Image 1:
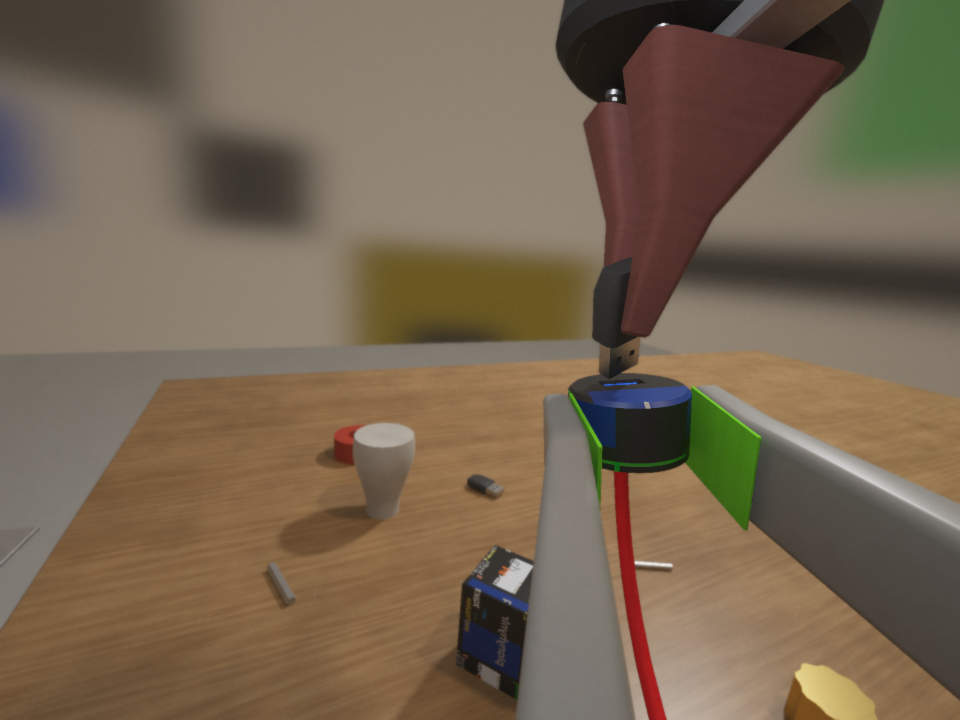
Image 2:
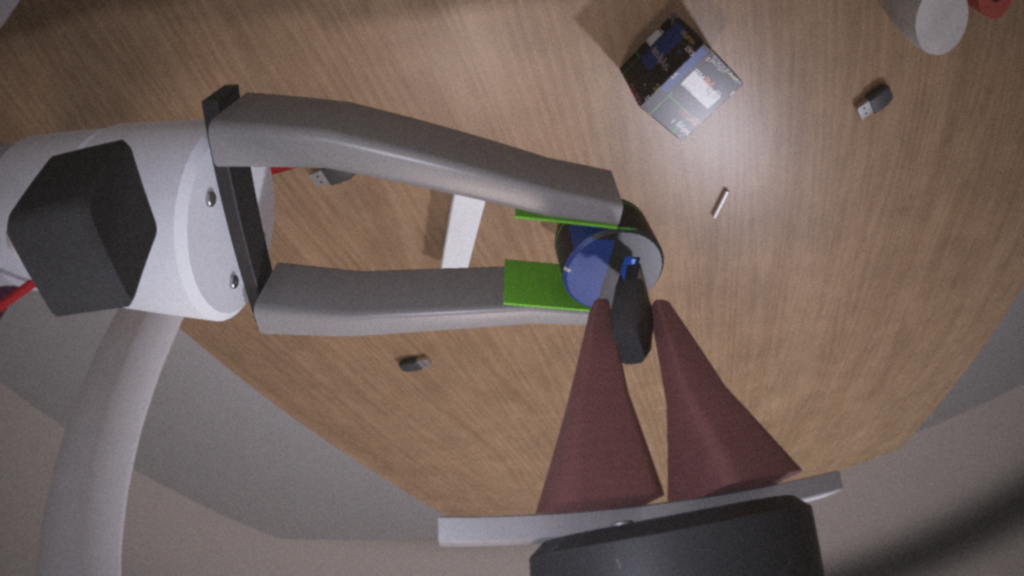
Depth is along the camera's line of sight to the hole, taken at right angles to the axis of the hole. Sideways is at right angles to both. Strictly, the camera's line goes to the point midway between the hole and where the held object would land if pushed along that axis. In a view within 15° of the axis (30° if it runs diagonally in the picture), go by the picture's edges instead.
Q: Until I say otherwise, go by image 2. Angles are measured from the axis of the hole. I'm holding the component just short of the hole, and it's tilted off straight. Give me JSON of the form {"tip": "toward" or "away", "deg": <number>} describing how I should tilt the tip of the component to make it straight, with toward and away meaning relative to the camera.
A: {"tip": "toward", "deg": 15}
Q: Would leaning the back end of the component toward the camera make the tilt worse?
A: Yes
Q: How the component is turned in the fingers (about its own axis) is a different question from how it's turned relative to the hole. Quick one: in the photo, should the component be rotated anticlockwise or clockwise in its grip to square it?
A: It should be rotated clockwise in its grip.
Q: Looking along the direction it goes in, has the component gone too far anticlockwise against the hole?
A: Yes
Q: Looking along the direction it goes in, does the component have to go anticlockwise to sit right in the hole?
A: No
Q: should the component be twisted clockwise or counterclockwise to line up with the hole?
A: clockwise
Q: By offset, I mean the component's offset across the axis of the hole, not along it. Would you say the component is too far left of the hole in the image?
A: No
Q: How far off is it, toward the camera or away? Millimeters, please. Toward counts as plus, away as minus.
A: -1.2 mm
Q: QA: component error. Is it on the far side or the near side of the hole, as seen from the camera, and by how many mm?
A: Far side, 1.2 mm
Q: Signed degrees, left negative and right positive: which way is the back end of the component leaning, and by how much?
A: -16°
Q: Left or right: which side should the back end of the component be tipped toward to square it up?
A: Right
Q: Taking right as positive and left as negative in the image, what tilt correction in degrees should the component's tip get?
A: -16°
